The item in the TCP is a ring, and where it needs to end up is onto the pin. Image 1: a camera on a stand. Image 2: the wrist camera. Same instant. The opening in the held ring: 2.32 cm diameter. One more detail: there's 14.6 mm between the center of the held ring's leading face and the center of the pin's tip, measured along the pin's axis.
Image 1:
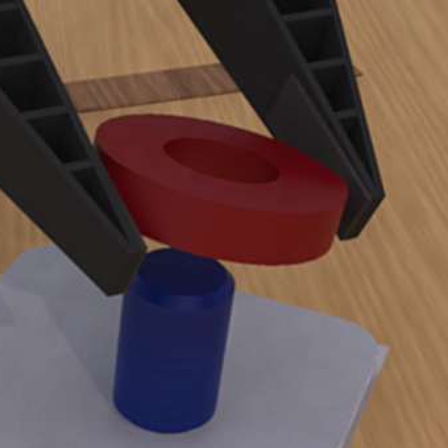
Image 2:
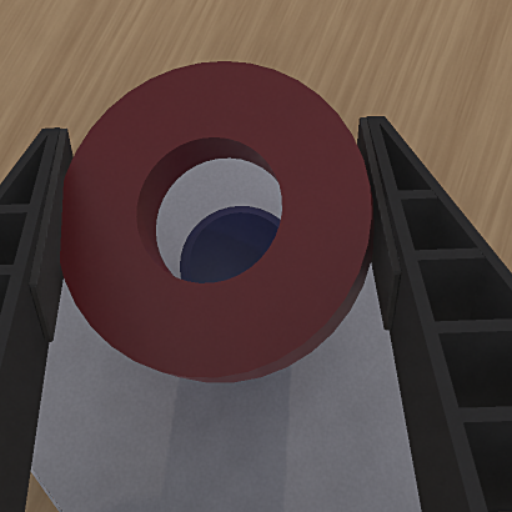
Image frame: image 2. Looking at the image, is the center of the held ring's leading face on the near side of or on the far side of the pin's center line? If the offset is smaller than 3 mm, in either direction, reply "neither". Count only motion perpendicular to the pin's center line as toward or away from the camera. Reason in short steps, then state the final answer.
Image 2: leading end at [222, 224], pin at [241, 261]
Image 1: leading end at [208, 210], pin at [181, 271]
Let g be the gap along the axis, d the offset away from image 2's camera, and s the offset to the right in image 2
s ≈ -2.9 mm
In image 2 it looks 6.1 mm out along the axis: 0.27 g + 0.96 d + 0.03 s = 6.1
In image 1 it looks 12.3 mm out along the axis: 0.85 g - 0.42 d - 0.31 s = 12.3
Solving: g = 14.6 mm, d = 2.3 mm
Answer: neither
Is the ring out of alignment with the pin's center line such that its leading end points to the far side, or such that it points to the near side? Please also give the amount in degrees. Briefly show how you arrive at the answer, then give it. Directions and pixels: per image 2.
Leading end at [222, 224]
10 mm back along its center line: [209, 208]
If it were straight, that would be at [221, 204]
The difference has a component of 3.6 px to the near side
At about 6.11 px/mm, that's 3.6 / 6.11 = 0.6 mm
Its rear end leans asin(0.6 / 10) = 3° that way, so its leading end points to the far side
Answer: Far side, 3°
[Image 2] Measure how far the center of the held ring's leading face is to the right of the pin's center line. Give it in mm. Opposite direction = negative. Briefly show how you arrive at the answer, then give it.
Leading end at [222, 224], pin at [241, 261]
Gap along the axis ≈ 14.6 mm
Pushed straight on, it lands at [224, 249]
Its miss has a component of 15.8 px left
Scale that way ≈ 5.52 px/mm
Offset = 15.8 / 5.52 = 2.9 mm
Answer: -2.9
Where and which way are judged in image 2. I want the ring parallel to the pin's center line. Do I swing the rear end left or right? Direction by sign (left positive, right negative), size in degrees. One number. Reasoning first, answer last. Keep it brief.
Leading end at [222, 224]
10 mm back along its center line: [209, 208]
If it were straight, that would be at [221, 204]
The difference has a component of 12.5 px left
At about 6.43 px/mm, that's 12.5 / 6.43 = 1.9 mm
Its rear end leans asin(1.9 / 10) = 11° that way, so its leading end points right
Answer: -11
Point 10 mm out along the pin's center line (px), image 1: [186, 228]
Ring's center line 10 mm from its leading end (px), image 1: [220, 163]
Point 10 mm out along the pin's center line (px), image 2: [241, 245]
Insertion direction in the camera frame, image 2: [0.02, 0.45, 0.89]
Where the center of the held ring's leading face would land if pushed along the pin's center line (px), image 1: [199, 273]
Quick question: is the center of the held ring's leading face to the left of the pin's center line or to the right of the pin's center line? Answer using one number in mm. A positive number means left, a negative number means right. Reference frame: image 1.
-3.7
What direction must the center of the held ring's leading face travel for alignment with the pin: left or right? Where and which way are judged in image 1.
Left
